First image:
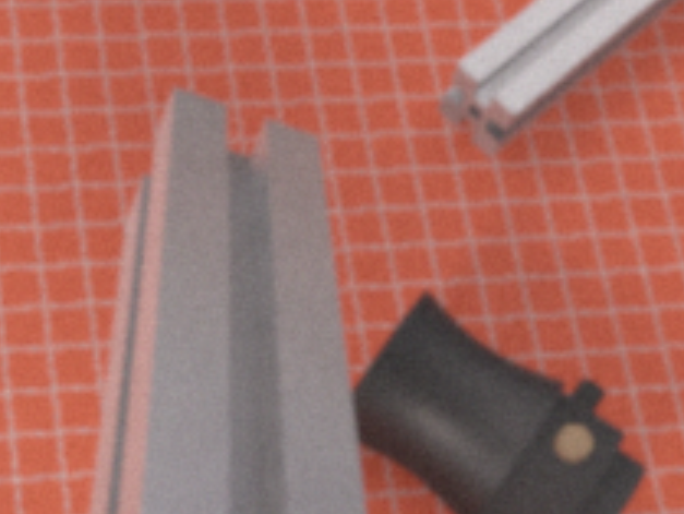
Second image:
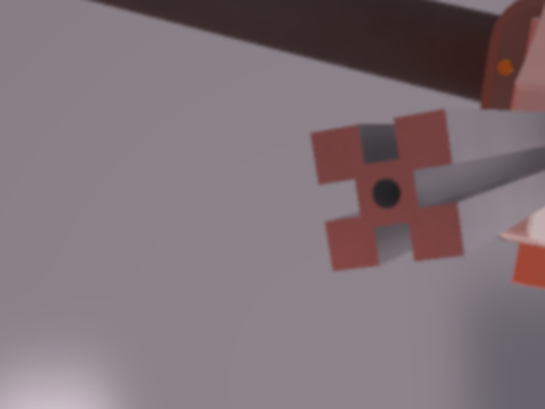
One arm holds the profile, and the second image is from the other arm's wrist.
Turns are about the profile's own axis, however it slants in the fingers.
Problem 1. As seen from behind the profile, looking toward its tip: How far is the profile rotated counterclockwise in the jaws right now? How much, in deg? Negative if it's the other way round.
-17.8
